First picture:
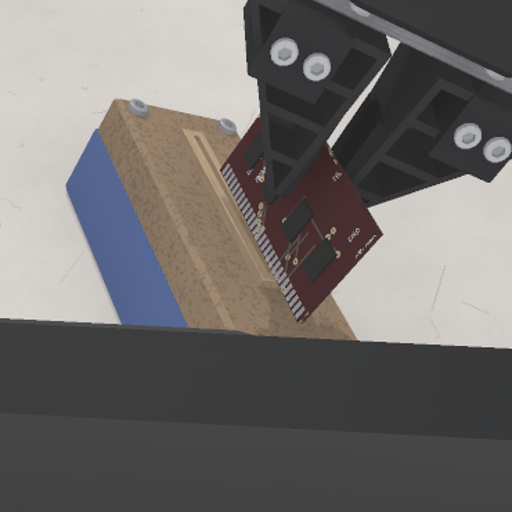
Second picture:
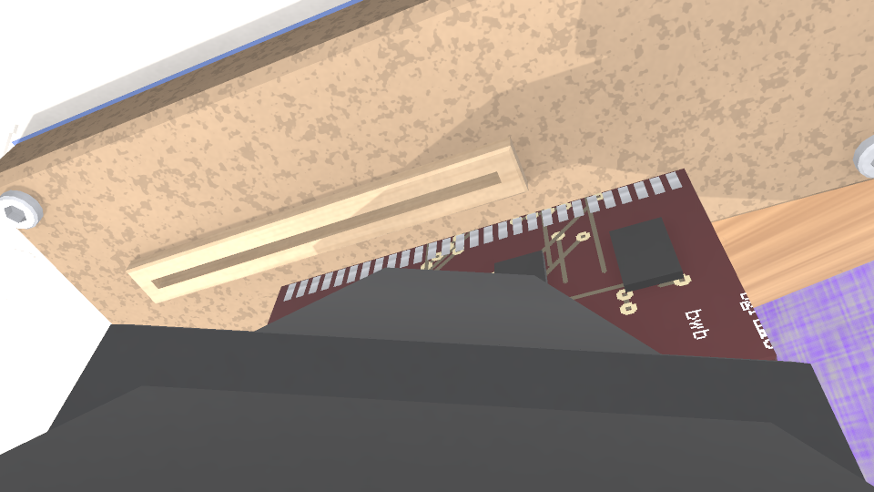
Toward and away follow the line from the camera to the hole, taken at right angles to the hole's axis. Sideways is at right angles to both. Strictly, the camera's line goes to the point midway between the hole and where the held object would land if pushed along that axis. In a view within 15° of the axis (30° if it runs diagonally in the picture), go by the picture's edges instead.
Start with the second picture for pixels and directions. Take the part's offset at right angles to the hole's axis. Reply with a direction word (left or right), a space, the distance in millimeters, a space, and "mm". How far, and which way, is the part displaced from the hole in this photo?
right 21.6 mm
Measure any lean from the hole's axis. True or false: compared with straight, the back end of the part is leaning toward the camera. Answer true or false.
true
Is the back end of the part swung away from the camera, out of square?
No
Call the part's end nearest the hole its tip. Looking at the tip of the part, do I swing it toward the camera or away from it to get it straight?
Toward
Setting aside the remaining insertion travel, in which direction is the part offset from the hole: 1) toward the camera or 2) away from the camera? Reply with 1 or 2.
1
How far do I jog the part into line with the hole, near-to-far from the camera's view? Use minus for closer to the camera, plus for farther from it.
+8.9 mm
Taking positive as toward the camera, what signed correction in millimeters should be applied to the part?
-8.9 mm
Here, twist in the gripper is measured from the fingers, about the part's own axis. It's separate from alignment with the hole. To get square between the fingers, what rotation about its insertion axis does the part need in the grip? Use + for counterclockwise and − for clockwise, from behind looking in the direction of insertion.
-23.0°
